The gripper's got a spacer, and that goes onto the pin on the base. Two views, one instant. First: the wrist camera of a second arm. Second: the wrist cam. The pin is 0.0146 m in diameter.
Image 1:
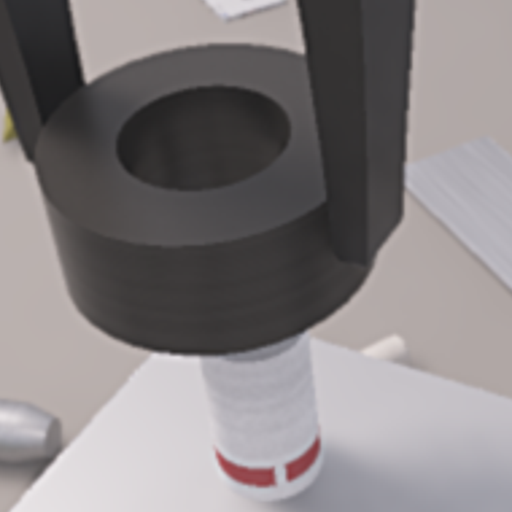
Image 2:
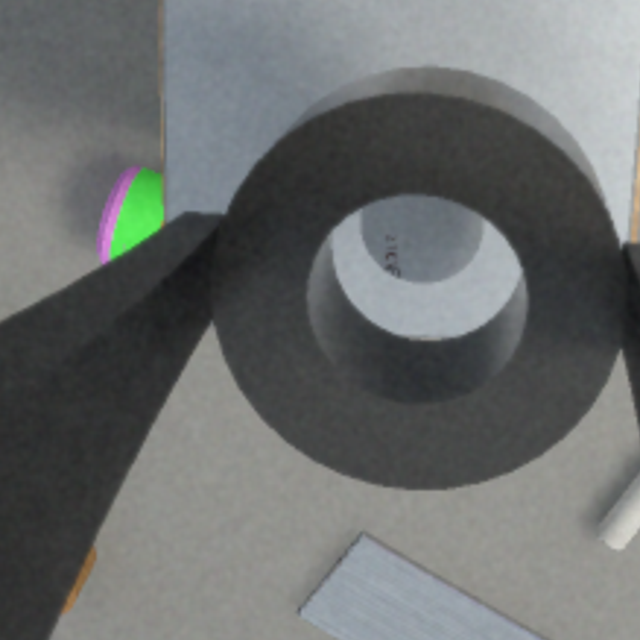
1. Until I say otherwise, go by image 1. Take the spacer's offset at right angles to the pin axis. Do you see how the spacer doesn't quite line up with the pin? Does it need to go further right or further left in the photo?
It needs to go further right.

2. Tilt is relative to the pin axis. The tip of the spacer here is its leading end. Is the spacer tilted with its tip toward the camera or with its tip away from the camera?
It's tilted 2° with its tip away from the camera.

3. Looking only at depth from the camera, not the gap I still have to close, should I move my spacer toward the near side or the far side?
Toward the far side.

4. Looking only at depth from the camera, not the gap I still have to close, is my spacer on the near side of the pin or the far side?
It's on the near side.

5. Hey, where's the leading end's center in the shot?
(222, 246)

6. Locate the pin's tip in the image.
(251, 324)

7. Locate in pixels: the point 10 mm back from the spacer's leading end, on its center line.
(211, 182)

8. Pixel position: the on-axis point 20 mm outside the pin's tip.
(234, 200)

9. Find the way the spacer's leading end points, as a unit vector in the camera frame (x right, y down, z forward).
[0.05, 0.76, 0.65]

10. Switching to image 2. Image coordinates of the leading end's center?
(427, 249)

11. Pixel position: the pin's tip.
(421, 225)

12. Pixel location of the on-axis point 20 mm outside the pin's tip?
(410, 286)

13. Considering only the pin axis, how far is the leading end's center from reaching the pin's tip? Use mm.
13.9 mm

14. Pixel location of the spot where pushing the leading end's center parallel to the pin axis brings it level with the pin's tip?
(433, 210)

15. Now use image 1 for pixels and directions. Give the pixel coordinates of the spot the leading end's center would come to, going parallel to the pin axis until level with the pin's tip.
(234, 330)

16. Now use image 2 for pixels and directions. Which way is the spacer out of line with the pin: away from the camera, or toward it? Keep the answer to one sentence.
It is out of line toward the camera.

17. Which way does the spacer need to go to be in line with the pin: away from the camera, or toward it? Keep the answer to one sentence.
It needs to go away from the camera.
